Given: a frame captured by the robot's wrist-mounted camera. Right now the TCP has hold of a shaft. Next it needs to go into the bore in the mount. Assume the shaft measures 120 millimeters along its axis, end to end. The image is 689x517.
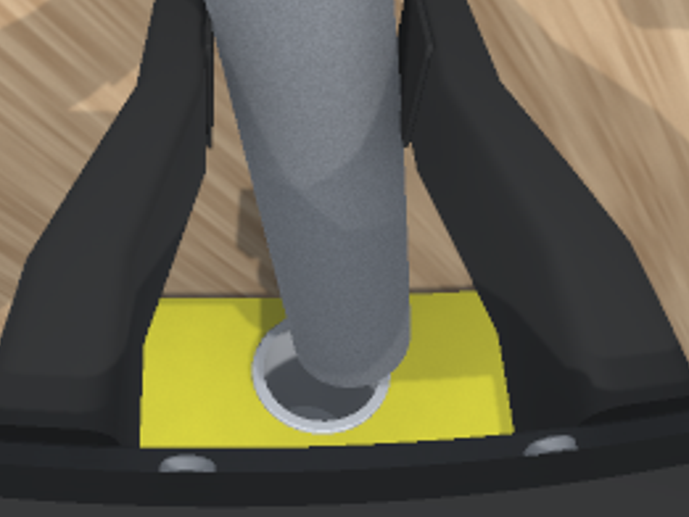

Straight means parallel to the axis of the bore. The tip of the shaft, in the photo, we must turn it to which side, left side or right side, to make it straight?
left
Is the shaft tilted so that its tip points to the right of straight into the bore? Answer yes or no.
yes
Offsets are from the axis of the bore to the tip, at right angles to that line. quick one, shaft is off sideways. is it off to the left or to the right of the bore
to the right
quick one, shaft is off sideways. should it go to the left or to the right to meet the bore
to the left
